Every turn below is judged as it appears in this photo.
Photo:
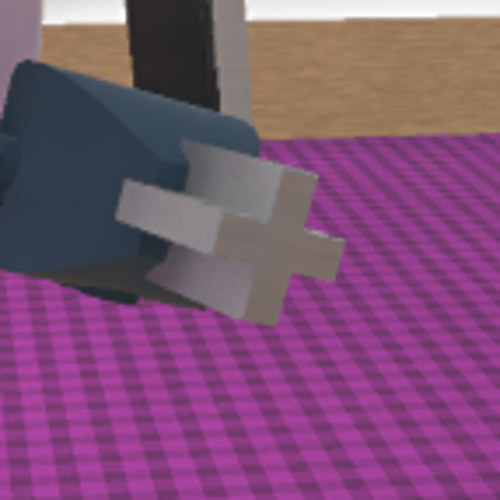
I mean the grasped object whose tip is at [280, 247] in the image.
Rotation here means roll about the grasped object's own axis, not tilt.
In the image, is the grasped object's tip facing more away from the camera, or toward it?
Toward
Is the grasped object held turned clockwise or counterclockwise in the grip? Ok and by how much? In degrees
16° clockwise
